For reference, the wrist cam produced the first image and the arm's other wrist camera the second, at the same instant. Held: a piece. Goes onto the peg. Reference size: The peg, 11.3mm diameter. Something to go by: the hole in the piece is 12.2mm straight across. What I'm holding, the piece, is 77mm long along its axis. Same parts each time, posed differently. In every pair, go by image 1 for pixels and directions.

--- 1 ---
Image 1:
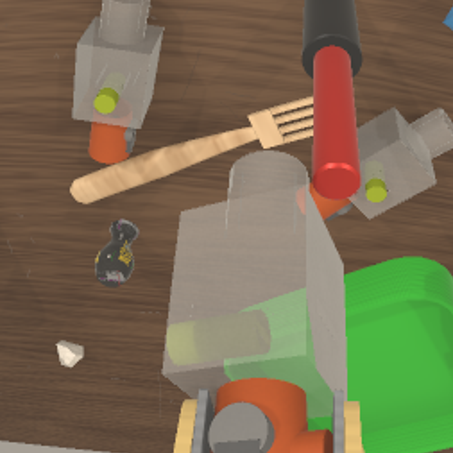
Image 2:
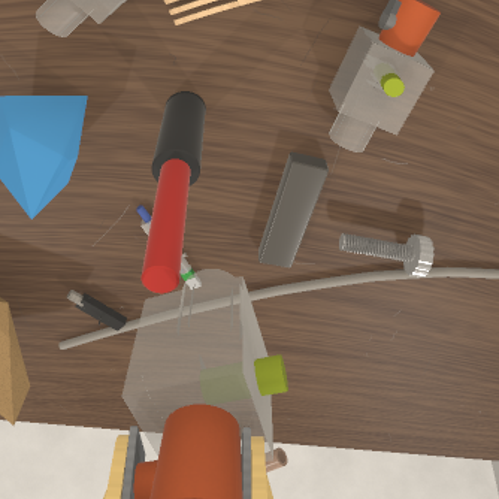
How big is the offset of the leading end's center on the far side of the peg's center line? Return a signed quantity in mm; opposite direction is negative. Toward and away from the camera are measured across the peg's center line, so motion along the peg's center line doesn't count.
-2.9
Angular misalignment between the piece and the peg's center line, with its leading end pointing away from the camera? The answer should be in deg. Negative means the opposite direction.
-10.5
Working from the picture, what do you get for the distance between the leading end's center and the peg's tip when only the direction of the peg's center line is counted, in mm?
1.7

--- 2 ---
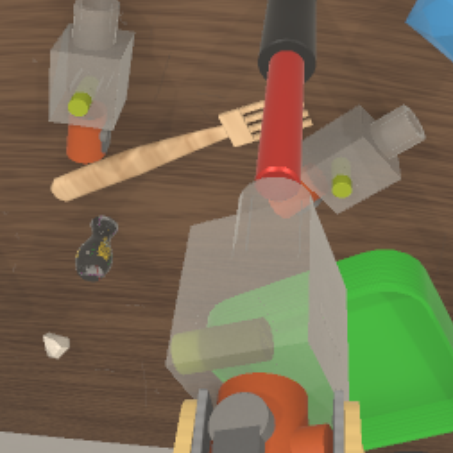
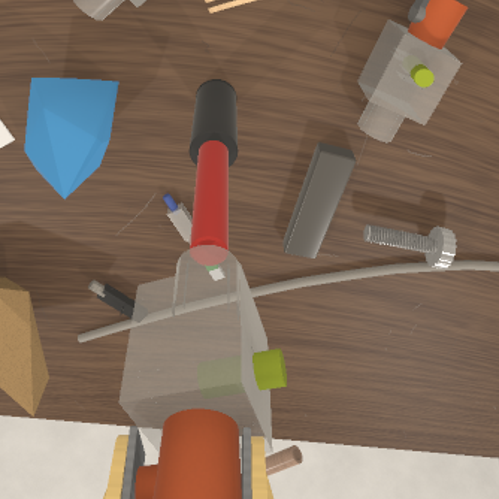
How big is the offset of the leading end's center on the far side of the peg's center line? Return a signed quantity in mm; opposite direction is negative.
0.0
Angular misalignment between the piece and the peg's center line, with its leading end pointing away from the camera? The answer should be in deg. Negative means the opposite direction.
0.0
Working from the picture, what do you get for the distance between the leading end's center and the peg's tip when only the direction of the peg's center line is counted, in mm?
7.0
